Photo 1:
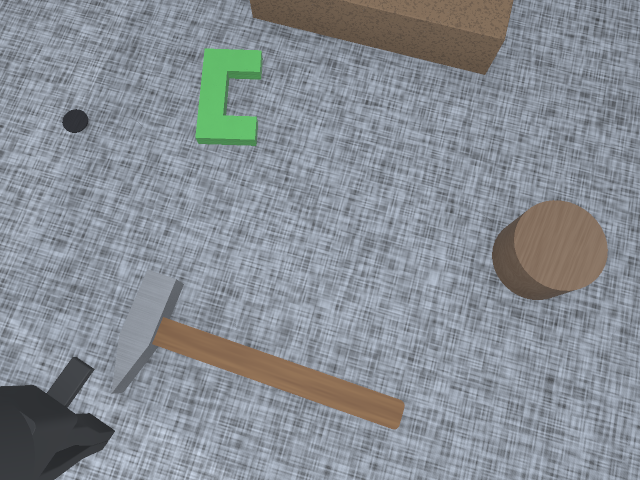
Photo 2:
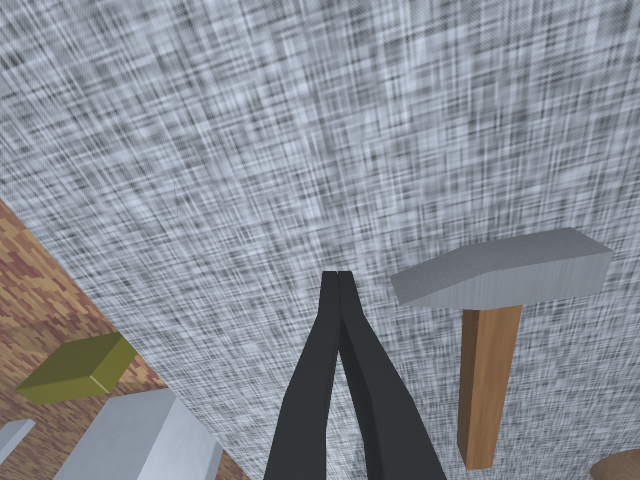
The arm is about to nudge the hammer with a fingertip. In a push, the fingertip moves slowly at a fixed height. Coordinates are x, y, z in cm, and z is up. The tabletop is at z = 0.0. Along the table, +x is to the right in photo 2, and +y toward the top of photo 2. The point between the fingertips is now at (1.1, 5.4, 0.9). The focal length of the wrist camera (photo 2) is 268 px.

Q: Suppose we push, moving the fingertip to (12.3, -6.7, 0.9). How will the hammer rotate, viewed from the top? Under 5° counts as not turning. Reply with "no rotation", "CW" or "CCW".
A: CCW
